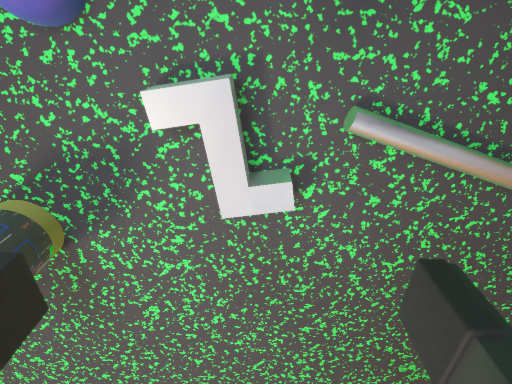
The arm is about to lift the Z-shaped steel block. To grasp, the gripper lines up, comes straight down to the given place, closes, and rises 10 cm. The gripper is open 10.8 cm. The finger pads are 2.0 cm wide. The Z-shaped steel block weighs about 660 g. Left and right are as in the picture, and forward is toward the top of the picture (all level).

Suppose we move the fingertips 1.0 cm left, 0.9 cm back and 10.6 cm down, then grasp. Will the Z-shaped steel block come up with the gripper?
No.

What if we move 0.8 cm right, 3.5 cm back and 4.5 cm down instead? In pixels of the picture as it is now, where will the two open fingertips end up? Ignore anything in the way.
[142, 264] and [361, 267]
